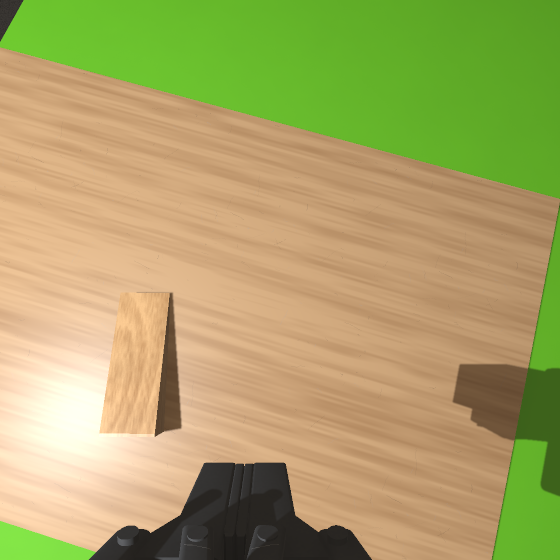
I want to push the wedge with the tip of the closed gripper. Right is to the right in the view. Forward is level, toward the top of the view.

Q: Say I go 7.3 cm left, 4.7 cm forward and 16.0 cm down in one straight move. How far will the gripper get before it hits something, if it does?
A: All the way
